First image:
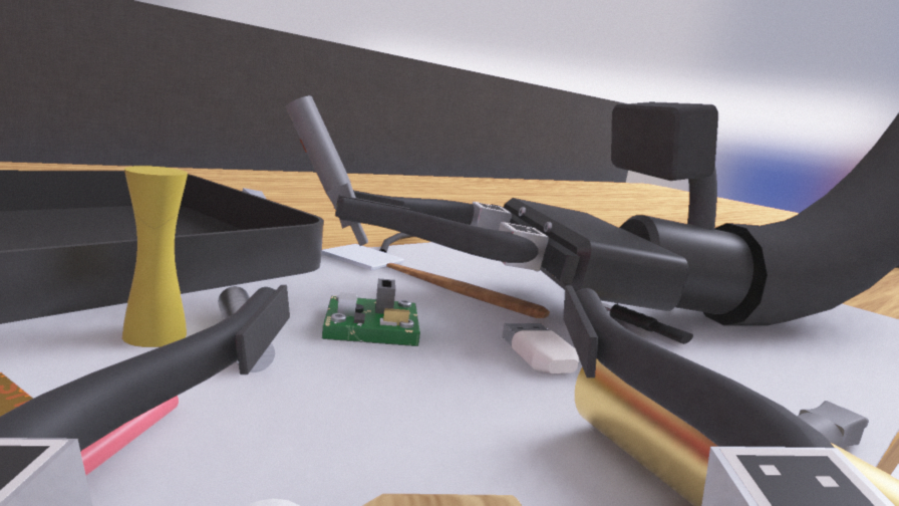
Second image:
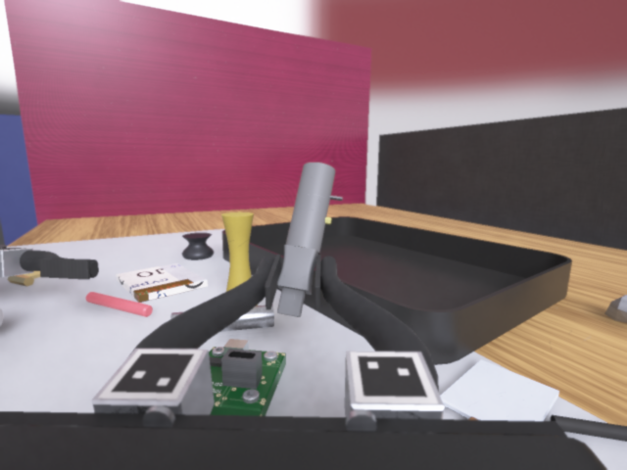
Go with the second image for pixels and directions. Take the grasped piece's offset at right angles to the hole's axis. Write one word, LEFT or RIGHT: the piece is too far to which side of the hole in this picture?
RIGHT

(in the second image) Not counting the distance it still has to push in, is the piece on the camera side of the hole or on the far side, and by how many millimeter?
On the far side, 6 mm.

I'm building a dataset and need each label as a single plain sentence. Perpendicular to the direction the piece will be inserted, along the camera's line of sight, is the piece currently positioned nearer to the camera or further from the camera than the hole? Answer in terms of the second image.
It is positioned further from the camera.

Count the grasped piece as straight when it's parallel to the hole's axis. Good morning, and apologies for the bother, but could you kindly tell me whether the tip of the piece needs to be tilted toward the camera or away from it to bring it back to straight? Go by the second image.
Away

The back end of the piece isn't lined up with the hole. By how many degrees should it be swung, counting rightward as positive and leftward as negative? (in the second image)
-14°

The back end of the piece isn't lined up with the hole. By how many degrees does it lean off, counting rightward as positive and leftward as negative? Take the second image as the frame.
+14°

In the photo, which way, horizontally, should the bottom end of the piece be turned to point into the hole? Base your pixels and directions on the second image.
Right
